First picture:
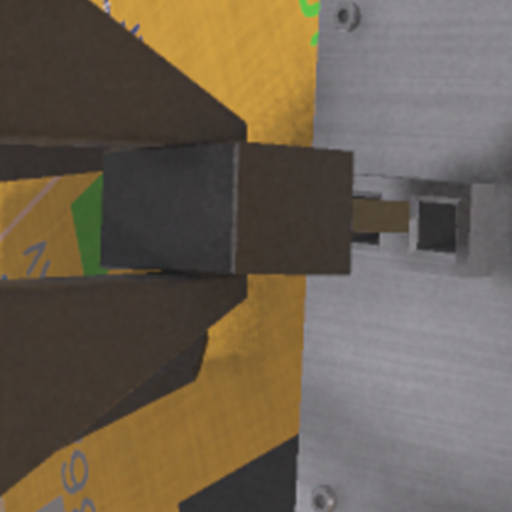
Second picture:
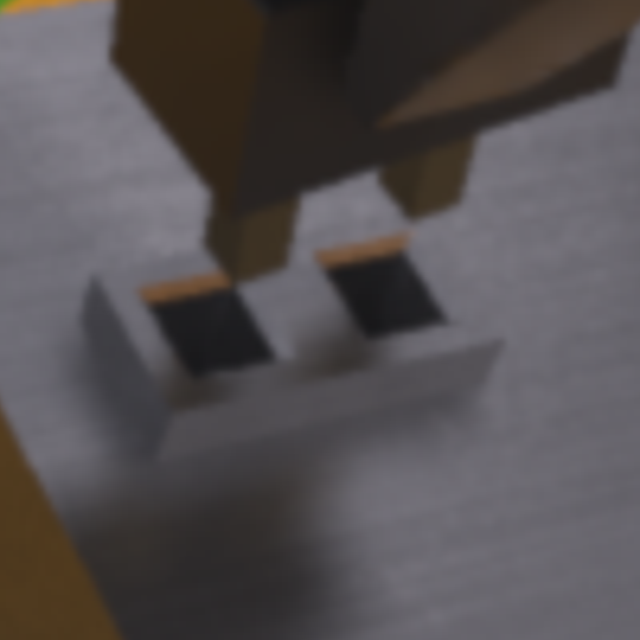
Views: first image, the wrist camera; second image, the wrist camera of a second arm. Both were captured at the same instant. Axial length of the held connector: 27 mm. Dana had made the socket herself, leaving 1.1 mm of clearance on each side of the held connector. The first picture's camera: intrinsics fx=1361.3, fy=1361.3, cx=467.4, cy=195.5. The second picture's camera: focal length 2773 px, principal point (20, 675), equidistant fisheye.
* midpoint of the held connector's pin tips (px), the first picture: (364, 217)
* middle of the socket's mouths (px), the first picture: (394, 223)
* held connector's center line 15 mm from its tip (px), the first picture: (261, 212)
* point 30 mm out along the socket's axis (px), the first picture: (205, 227)
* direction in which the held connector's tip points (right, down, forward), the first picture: [0.70, 0.05, 0.71]
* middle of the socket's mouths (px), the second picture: (304, 304)
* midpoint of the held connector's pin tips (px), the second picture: (333, 224)
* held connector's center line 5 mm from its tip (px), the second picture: (345, 166)
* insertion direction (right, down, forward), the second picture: [-0.18, 0.54, 0.82]
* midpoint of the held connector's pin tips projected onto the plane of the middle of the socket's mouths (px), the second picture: (305, 292)
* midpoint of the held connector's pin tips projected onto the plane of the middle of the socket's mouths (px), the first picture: (398, 217)
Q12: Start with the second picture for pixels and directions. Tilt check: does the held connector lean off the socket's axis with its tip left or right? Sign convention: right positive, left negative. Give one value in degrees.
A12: 7
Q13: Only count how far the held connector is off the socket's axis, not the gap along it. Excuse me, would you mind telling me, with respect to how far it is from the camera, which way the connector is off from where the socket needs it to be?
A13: Too far from the camera
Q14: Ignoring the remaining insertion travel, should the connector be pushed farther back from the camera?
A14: No.
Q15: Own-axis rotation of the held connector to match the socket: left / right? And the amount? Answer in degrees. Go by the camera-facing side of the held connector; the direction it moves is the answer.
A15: 4° left
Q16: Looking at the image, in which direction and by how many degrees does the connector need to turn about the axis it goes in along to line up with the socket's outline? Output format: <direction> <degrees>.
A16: clockwise 4
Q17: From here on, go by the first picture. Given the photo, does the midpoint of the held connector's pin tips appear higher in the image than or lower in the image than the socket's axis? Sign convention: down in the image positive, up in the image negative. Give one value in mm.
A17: -1
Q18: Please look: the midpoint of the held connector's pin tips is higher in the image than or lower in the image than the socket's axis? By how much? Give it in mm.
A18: 1 mm higher
